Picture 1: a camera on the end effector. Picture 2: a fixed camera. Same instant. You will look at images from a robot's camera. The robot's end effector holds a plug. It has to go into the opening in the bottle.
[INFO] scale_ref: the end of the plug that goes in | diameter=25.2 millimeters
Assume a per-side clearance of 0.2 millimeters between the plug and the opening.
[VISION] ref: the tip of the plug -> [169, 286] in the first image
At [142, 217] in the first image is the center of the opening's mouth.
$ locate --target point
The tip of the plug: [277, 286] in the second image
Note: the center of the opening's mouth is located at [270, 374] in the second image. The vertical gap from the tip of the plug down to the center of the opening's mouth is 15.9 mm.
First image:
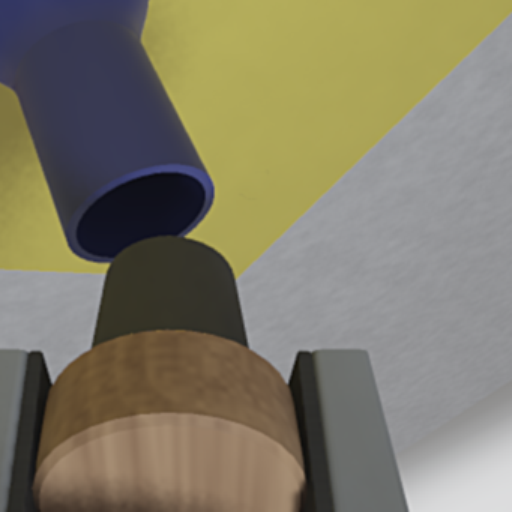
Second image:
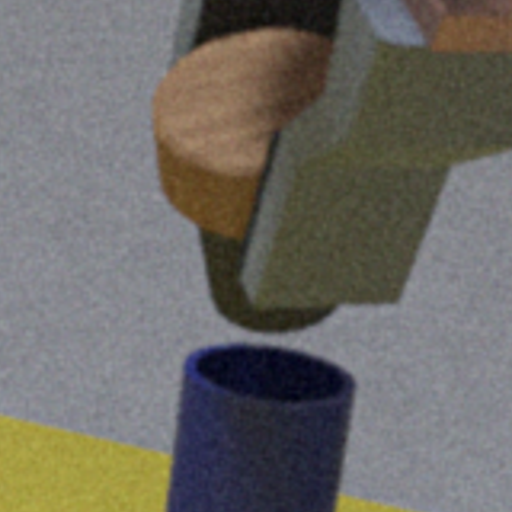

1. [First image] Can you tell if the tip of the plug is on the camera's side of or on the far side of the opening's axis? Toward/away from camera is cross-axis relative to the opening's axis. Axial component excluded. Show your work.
The first image: leading end at [169, 286], opening at [142, 217]
The second image: leading end at [277, 286], opening at [270, 374]
Let g be the gap along the axis, d the offset away from the first image's camera, and s the offset to the right in the first image
s ≈ -0.3 mm
In the first image it looks 12.9 mm out along the axis: 0.85 g + 0.53 d = 12.9
In the second image it looks -0.8 mm across the axis (right is positive): 0.82 d - 0.57 s = -0.8
Solving: g = 15.9 mm, d = -1.2 mm
Final answer: camera's side
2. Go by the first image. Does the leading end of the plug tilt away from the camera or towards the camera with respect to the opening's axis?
away
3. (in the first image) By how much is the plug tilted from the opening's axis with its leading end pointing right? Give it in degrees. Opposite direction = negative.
16
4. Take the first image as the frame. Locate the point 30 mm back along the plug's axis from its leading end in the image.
[169, 438]
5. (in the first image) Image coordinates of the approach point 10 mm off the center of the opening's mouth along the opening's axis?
[160, 261]
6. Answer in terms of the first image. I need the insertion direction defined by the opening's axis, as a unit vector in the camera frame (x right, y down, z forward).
[-0.35, -0.73, 0.58]
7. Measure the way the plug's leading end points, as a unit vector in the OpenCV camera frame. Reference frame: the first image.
[0.00, -0.55, 0.83]
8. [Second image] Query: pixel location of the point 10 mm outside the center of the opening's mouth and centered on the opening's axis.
[278, 318]
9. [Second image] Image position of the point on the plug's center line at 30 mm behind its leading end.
[268, 146]
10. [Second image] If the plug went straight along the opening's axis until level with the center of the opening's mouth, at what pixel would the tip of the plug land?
[265, 375]
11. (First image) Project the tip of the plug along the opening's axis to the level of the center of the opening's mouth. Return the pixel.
[139, 214]
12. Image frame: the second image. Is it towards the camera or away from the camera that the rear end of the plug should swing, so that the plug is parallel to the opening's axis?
away
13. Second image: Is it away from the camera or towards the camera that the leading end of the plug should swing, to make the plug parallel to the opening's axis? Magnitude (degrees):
towards, 26°
